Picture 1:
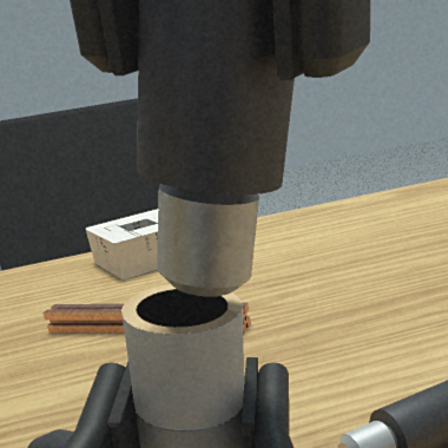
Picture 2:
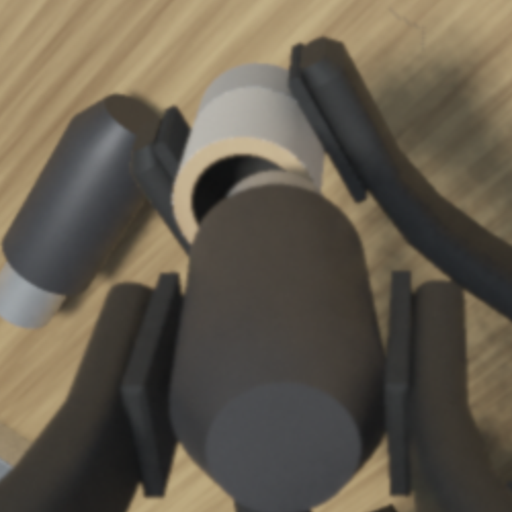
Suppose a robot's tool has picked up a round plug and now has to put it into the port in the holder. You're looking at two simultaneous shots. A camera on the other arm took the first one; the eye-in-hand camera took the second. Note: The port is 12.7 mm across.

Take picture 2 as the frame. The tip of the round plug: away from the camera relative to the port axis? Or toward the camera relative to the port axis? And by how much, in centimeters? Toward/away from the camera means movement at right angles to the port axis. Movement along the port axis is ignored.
toward, 0.09 cm

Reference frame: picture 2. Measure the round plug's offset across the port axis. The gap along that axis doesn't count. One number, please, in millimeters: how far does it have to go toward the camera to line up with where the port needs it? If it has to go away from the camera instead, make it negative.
-0.9 mm

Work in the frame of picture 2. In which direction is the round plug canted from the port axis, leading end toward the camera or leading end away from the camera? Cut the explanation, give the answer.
away

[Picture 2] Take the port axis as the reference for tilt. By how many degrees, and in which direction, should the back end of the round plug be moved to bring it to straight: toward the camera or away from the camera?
7°, away from the camera

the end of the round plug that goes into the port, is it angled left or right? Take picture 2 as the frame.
left

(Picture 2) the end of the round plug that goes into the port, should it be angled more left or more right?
right
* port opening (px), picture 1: [182, 307]
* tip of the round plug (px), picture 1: [203, 284]
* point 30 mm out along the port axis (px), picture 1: [161, 65]
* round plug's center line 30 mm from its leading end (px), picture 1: [220, 27]
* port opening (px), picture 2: [246, 205]
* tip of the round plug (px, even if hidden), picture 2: [276, 220]
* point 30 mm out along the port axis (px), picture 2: [219, 346]
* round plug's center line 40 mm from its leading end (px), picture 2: [281, 389]
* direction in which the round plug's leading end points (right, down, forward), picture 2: [-0.12, -0.48, 0.87]
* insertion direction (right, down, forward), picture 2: [-0.04, -0.57, 0.82]
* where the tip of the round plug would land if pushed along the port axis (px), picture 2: [278, 204]
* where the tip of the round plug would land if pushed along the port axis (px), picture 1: [205, 311]
